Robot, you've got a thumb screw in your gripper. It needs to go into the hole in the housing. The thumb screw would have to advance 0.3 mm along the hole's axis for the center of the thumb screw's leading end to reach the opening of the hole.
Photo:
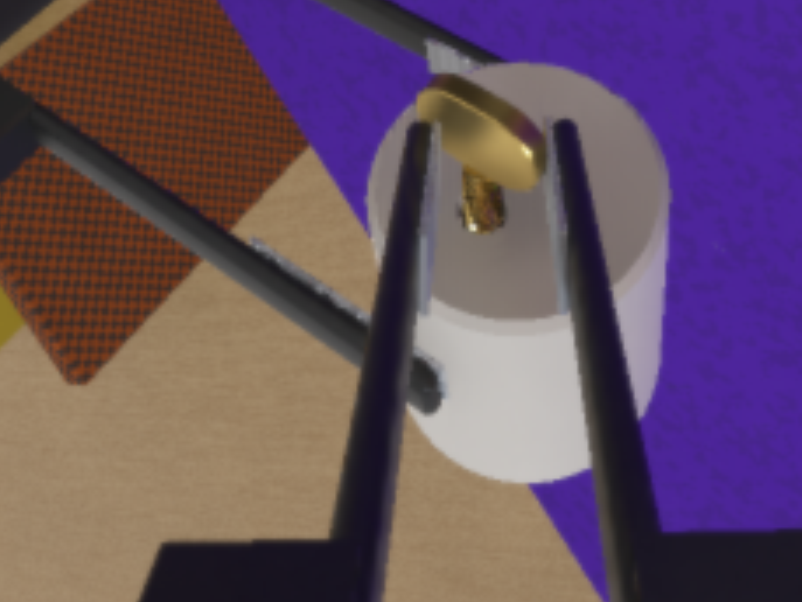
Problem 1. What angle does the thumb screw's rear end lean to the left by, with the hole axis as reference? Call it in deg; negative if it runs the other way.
-2

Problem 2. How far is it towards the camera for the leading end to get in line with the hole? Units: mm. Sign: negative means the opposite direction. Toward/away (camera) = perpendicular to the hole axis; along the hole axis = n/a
-1

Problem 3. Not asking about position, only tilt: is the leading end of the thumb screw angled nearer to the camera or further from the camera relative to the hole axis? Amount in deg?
0 deg

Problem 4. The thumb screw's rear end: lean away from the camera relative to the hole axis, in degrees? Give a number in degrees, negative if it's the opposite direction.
0
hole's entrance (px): (483, 209)
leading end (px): (483, 216)
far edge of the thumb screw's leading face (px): (481, 199)
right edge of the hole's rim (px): (505, 207)
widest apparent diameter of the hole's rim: 45 px
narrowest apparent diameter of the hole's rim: 41 px
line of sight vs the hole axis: 32 deg
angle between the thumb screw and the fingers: 54 deg
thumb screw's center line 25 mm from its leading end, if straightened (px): (473, 115)
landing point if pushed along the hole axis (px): (483, 217)
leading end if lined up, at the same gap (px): (483, 208)
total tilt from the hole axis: 3 deg
